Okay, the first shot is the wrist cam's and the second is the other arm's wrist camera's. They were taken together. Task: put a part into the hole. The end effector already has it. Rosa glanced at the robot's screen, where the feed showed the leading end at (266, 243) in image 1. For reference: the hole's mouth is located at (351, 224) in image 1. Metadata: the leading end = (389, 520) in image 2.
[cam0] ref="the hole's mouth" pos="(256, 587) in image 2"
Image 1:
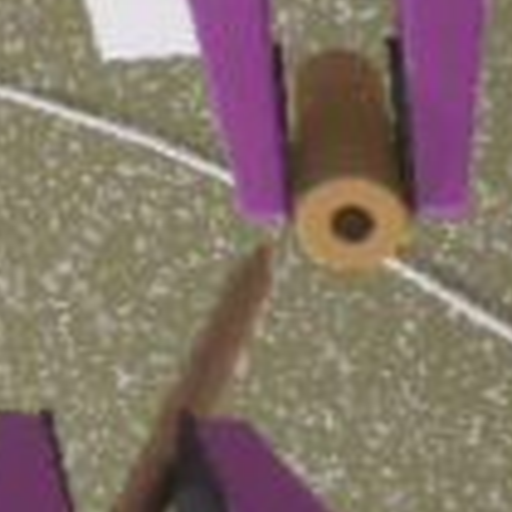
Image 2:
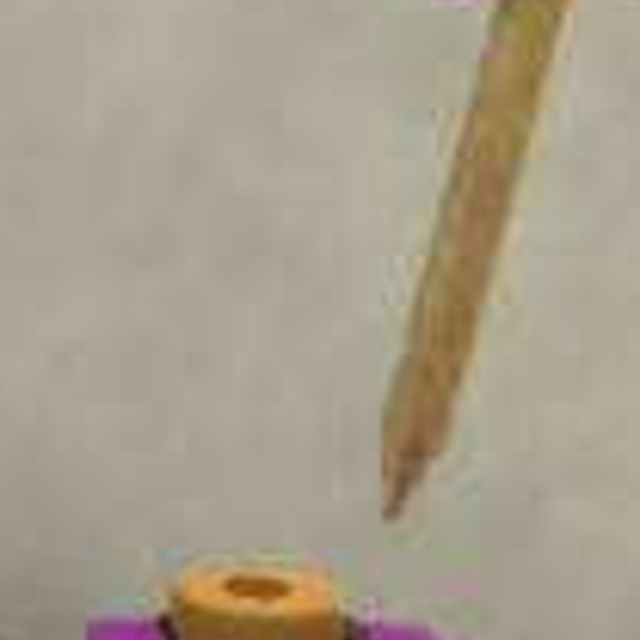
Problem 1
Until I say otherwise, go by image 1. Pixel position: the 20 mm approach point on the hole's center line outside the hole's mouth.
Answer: (361, 305)
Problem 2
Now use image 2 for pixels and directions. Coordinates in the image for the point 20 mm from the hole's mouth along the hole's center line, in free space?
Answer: (259, 347)
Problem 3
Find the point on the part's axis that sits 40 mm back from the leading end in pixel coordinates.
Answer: (522, 37)
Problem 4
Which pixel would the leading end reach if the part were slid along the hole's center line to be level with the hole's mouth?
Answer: (387, 594)
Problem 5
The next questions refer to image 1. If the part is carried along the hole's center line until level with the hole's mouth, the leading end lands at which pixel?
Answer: (266, 220)
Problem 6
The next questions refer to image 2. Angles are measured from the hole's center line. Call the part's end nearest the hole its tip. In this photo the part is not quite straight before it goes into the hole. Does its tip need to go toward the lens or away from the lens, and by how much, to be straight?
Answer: Away from the lens, 5.8°
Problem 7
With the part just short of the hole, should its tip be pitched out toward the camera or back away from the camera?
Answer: Back away from the camera
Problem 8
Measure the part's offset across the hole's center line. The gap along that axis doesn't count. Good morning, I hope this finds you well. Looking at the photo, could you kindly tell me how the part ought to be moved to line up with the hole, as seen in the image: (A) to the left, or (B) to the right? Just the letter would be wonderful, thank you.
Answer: A
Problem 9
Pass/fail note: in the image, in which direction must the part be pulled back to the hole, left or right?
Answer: Left
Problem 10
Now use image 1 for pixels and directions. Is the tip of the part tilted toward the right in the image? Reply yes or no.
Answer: yes
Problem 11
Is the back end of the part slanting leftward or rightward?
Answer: It slants leftward.
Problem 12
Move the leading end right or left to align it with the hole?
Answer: right
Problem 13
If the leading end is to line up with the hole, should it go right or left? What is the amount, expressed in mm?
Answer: right, 10.1 mm
